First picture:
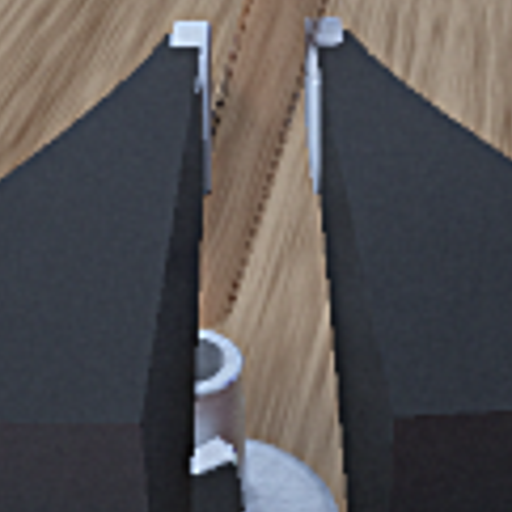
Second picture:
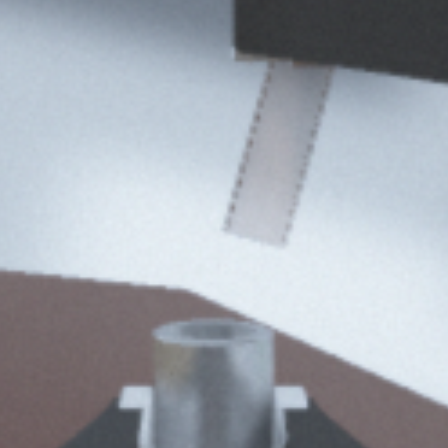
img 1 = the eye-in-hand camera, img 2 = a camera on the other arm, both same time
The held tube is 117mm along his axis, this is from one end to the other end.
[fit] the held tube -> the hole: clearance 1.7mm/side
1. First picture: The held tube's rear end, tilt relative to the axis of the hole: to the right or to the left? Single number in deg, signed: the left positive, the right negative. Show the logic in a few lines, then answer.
Tip at [199, 301]
30 mm back along its center line: [244, 144]
If it were straight, that would be at [190, 123]
The difference has a component of 52.8 px to the right
At about 7.1 px/mm, that's 52.8 / 7.1 = 7.4 mm
Its rear end leans asin(7.4 / 30) = 14° that way, so its tip points to the left
=> -14
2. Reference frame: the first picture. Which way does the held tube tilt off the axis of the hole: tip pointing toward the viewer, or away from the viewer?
away
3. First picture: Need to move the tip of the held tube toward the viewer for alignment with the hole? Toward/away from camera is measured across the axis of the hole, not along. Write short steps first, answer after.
The first picture: tip at [199, 301], hole at [182, 360]
The second picture: tip at [253, 240], hole at [213, 330]
Let g be the gap along the axis, d the offset away from the first picture's camera, and s the offset to the right in the first picture
s ≈ 3.1 mm
In the first picture it looks 8.8 mm out along the axis: 0.82 g + 0.57 d - 0.01 s = 8.8
In the second picture it looks 6.5 mm across the axis (right is positive): -0.87 d + 0.5 s = 6.5
Solving: g = 14.7 mm, d = -5.7 mm
=> no
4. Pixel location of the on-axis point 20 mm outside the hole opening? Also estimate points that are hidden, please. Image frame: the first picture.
[176, 255]
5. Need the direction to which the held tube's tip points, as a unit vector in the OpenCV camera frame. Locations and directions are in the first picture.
[-0.23, 0.87, 0.44]
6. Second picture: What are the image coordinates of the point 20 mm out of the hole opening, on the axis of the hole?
[213, 207]
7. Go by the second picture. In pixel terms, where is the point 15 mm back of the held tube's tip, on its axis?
[278, 150]
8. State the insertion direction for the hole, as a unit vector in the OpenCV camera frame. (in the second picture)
[0.00, 0.98, 0.21]
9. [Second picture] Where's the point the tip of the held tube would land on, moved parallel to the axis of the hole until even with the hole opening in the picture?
[253, 330]
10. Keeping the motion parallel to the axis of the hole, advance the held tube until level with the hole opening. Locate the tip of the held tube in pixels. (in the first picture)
[203, 379]
